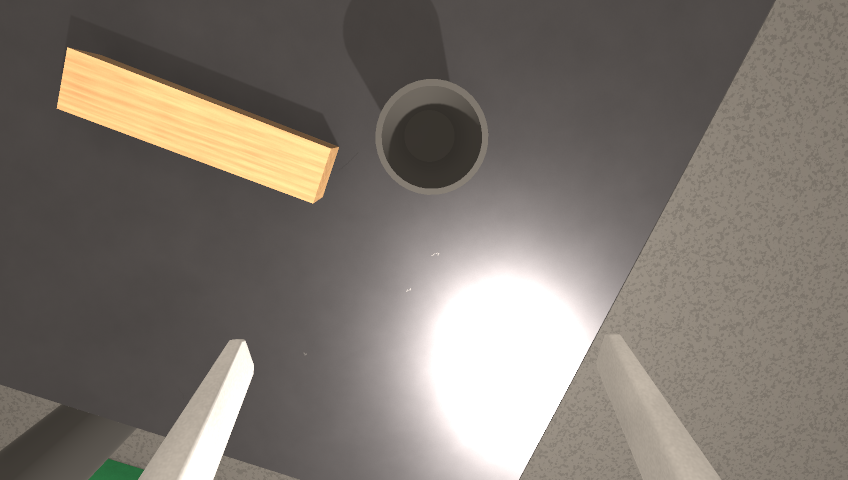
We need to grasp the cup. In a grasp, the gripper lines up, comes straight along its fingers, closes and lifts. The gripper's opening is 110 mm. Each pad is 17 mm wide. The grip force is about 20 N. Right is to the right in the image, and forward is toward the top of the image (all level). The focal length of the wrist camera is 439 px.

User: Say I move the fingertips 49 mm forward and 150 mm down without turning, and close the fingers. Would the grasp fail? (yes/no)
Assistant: no

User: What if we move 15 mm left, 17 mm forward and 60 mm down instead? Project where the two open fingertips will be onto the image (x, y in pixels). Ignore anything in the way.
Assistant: (262, 249) and (514, 246)

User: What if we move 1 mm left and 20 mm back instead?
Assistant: (252, 409) and (591, 404)
